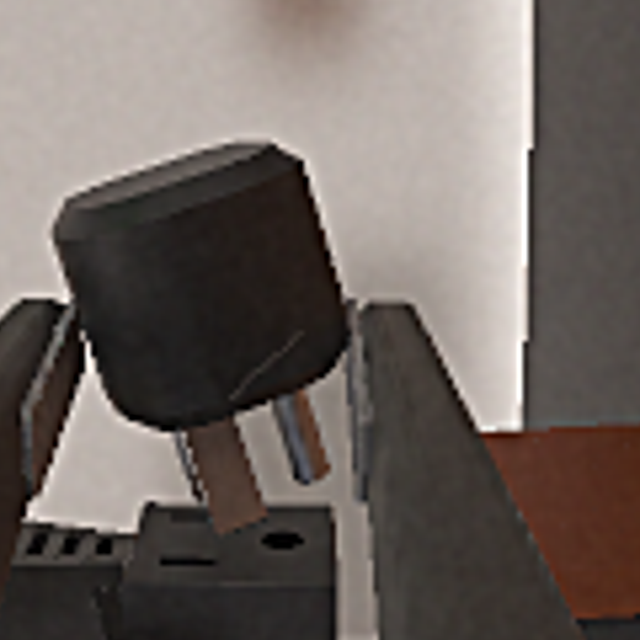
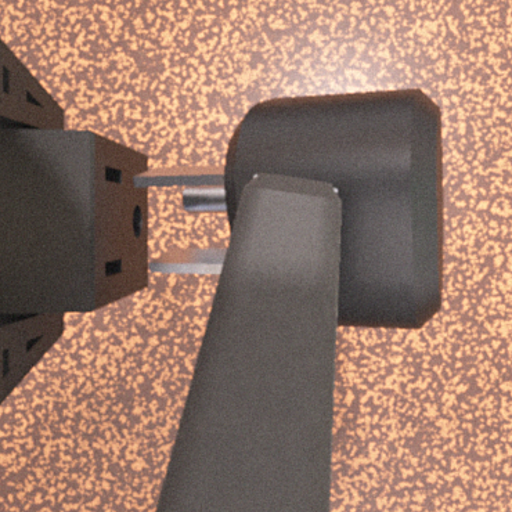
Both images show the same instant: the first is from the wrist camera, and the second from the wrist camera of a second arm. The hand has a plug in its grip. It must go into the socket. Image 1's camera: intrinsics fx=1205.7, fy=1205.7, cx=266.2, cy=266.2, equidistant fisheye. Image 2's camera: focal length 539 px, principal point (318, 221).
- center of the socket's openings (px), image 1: (234, 539)
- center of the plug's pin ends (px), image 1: (269, 494)
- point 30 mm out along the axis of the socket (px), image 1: (232, 302)
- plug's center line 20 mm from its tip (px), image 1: (219, 343)
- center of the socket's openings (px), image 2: (125, 221)
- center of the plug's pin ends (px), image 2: (169, 209)
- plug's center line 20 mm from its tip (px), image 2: (292, 208)
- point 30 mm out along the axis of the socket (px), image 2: (329, 221)
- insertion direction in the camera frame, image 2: [-1.00, 0.00, -0.04]
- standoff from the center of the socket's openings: 5.3 mm
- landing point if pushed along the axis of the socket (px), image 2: (134, 209)
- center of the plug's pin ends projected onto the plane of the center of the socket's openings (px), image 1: (268, 533)

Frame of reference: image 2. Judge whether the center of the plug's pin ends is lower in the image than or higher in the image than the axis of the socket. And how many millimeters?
1.8 mm higher

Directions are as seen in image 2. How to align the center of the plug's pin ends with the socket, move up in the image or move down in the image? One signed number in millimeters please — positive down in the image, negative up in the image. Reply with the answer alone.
1.8

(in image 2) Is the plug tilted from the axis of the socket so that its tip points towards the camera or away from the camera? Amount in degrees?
17° away

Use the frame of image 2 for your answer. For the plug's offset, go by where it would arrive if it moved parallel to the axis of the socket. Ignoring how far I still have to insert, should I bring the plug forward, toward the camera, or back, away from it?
I should bring it forward.

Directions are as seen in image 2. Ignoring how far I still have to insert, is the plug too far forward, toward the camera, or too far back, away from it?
It's too far back.

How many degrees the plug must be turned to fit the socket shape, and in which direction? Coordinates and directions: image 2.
17° clockwise

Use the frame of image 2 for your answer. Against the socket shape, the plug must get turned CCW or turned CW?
CW

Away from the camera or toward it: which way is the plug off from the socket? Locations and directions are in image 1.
away

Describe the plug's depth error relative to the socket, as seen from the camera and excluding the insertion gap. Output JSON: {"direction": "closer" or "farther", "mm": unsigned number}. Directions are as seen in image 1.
{"direction": "farther", "mm": 1.7}
